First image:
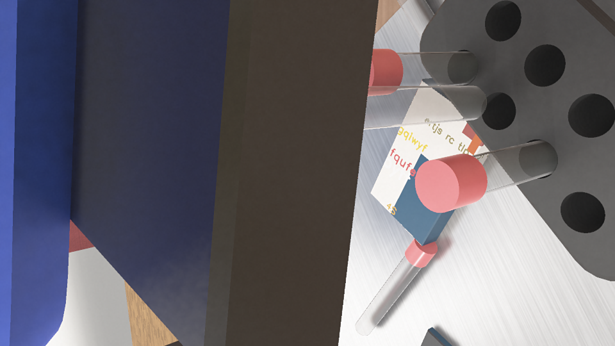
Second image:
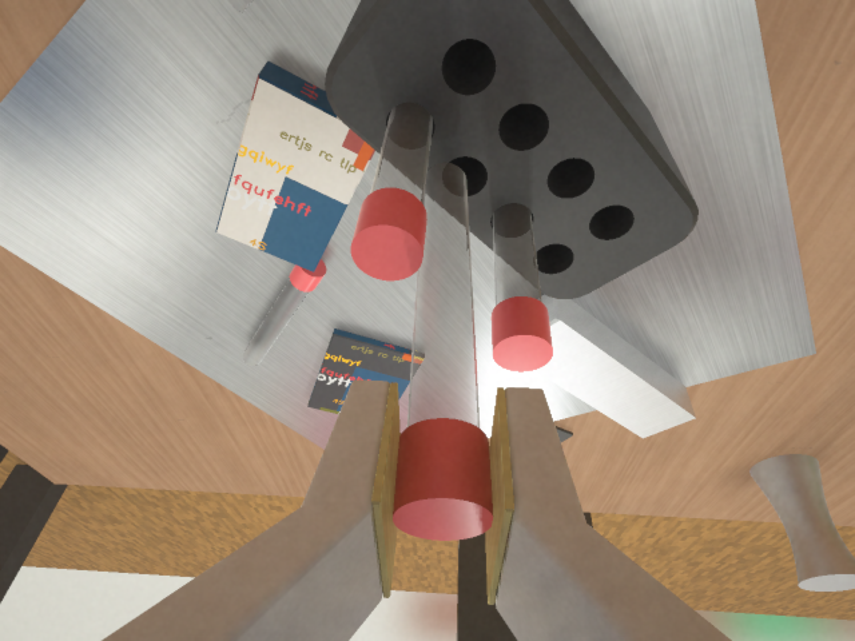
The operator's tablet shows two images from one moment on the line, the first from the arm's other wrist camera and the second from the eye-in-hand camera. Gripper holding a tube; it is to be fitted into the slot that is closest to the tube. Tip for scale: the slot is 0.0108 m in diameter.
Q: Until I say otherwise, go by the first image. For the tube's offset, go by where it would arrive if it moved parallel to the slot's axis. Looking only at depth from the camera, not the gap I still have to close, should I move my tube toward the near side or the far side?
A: Toward the near side.
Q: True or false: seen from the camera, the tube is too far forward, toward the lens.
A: False
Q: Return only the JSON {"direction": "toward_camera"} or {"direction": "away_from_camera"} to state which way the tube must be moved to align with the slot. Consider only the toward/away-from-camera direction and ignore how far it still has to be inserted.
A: {"direction": "toward_camera"}
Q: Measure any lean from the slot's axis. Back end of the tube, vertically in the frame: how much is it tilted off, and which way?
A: 2°, up
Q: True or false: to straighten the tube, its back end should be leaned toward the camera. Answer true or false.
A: false
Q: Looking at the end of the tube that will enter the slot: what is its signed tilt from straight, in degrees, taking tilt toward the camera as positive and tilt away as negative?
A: -3°
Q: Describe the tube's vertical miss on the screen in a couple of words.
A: Too far up
